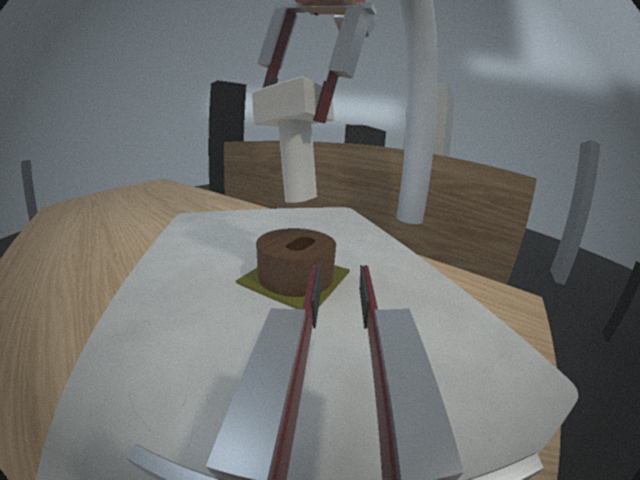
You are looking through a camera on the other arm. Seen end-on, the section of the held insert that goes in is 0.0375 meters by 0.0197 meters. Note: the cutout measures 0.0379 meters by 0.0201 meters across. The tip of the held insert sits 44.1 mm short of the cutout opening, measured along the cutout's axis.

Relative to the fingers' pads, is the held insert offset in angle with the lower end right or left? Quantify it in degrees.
right, 20 deg
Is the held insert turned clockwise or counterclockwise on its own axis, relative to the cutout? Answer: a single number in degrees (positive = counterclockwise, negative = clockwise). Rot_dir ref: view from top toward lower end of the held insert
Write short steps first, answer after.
Across its lower end, its midline runs from [292, 198] to [310, 198]
Matched to the cutout, that would run from [292, 198] to [310, 198]
So it's rolled about 0°
Final answer: 0
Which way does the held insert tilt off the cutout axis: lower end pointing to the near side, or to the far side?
near side
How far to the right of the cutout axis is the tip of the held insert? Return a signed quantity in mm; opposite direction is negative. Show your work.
Lower end at [301, 198], cutout at [301, 243]
Gap along the axis ≈ 44.1 mm
Pushed straight in, it lands at [300, 242]
Its miss has a component of 1.1 px left
Scale that way ≈ 1.02 px/mm
Offset = 1.1 / 1.02 = 1.1 mm
Final answer: -1.1
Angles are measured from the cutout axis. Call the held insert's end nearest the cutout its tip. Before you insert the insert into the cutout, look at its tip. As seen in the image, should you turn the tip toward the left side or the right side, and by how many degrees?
The left side, 7 degrees
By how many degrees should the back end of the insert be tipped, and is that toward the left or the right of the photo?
7°, toward the right.
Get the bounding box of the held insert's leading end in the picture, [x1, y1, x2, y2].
[285, 195, 316, 202]
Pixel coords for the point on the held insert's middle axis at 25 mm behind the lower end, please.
[299, 171]
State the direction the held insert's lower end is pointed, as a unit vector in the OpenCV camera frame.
[0.07, 0.95, 0.31]
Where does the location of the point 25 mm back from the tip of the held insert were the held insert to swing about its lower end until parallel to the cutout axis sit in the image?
[302, 172]
